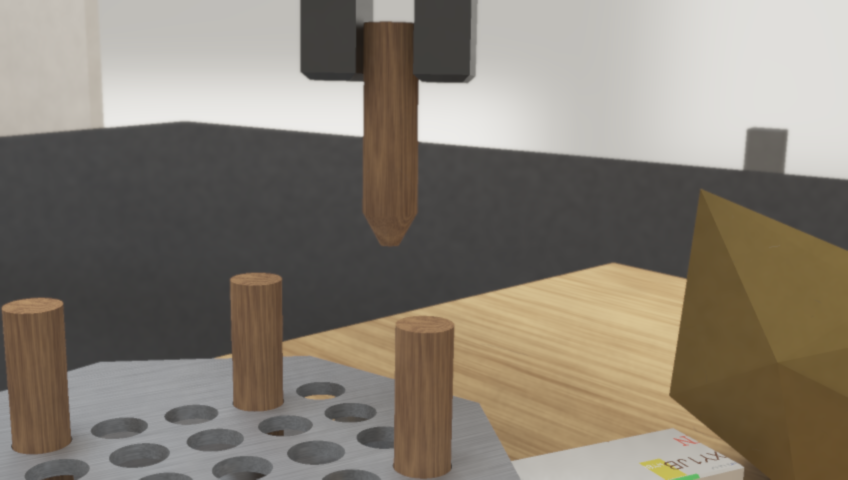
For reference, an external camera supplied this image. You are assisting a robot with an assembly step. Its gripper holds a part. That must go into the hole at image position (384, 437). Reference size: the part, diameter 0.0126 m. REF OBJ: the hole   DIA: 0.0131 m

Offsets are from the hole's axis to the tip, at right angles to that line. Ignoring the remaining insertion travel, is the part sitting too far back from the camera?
Yes.

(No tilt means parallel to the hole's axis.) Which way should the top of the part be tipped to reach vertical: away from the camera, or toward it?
toward

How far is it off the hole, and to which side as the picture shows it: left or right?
0.9 mm to the right

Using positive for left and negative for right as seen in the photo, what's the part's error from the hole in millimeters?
-0.9 mm
